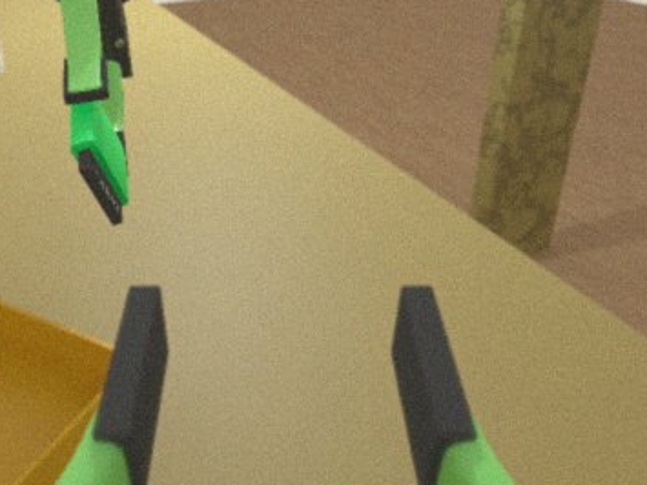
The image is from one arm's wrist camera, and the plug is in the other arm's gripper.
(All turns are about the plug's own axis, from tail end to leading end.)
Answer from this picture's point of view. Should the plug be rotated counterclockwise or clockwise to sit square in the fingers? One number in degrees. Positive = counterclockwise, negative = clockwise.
-10.7
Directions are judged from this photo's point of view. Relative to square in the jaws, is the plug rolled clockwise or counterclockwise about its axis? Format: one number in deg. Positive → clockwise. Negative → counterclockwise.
-10.7
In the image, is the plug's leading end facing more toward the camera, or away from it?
toward
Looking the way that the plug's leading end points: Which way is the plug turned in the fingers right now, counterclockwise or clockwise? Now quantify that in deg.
10.7 deg clockwise
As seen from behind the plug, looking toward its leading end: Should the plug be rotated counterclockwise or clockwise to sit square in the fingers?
counterclockwise
